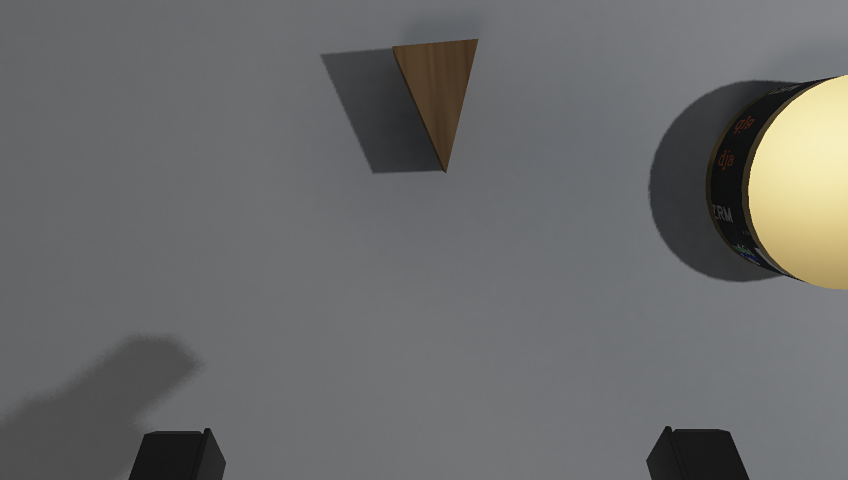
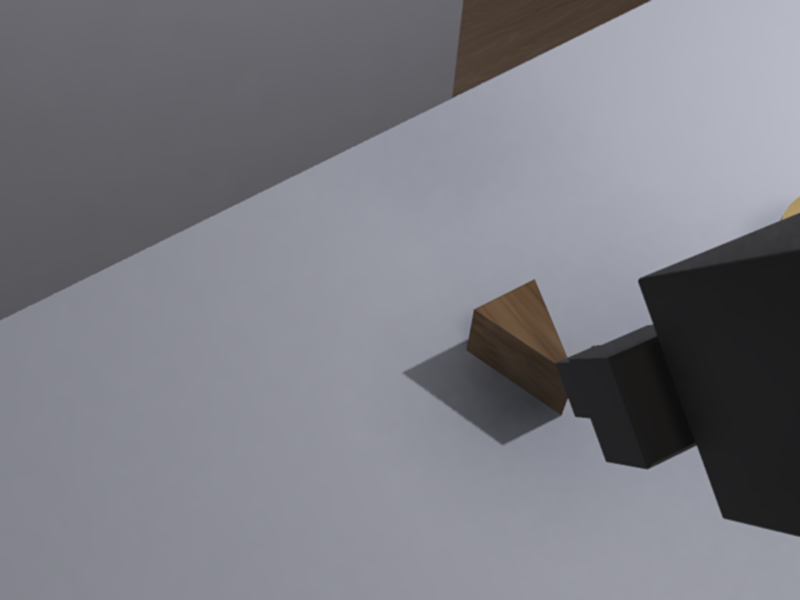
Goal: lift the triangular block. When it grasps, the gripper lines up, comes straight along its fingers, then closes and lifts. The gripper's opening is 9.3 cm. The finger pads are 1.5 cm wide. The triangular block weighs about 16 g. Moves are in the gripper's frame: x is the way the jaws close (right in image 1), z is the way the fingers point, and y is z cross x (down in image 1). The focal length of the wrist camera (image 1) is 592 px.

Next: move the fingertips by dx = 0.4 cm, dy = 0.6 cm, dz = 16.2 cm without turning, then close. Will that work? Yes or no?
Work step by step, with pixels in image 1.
Open fingertips: (324, 88) and (546, 89)
Their height above the table: 1.2 cm
Way in: clear.
The fingers overlap it by 3.0 cm from their tips.
Width at the pads: 2.6 cm
Once gripped, the pads press on it about 20° from head-on.
Weight: about 16 g
Center of mass: (437, 91)
The pads can hold that.
Answer: Yes

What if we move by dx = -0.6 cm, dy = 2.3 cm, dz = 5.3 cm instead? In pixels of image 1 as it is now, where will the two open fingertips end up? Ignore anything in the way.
(259, 317) and (563, 317)

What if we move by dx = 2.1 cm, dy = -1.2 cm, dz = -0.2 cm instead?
(312, 422) and (781, 420)

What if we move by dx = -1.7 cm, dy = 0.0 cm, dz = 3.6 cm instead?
(187, 313) and (549, 312)
